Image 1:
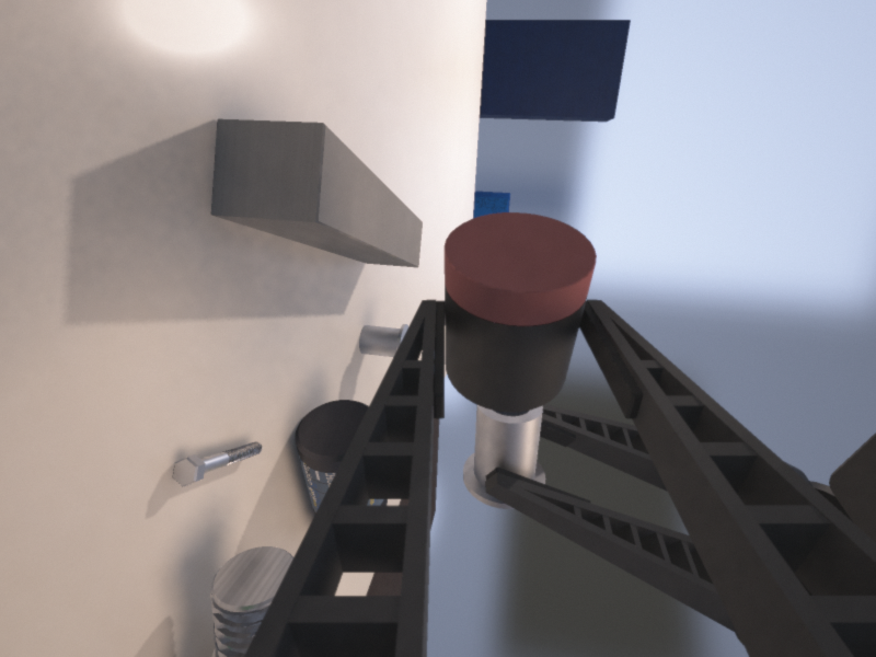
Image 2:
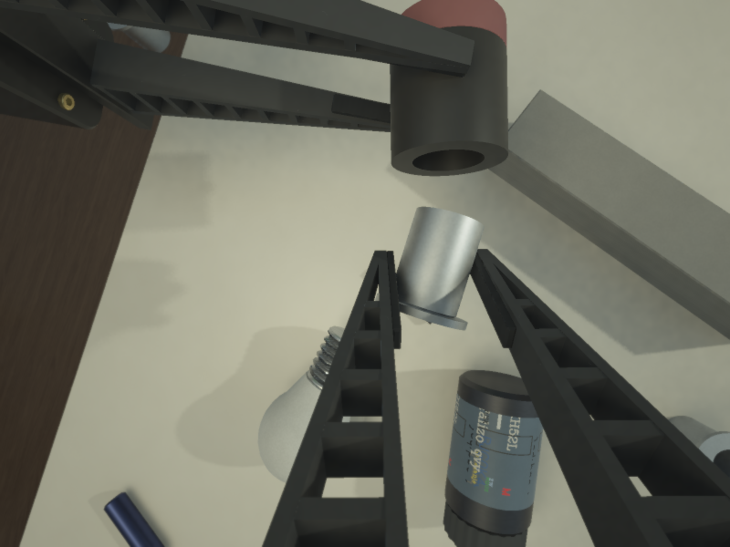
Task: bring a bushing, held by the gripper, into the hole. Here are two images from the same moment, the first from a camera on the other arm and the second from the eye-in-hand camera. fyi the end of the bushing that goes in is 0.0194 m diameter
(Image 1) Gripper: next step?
Tilt the bushing's back end 2.5° to the left and 17.9° further from the camera, pivoting on its leading end. Shift the bushing 3 mm to the left. Then push it straight in.
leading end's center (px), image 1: (509, 403)
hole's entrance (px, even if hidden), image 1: (505, 363)
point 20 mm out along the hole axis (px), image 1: (499, 409)
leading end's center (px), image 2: (449, 218)
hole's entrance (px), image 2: (447, 161)
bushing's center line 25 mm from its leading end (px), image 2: (422, 303)
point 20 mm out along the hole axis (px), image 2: (448, 230)
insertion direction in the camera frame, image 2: [-0.01, -1.00, 0.01]
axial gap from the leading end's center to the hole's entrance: 17 mm
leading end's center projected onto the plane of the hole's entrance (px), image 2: (448, 158)
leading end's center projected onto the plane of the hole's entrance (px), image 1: (515, 364)
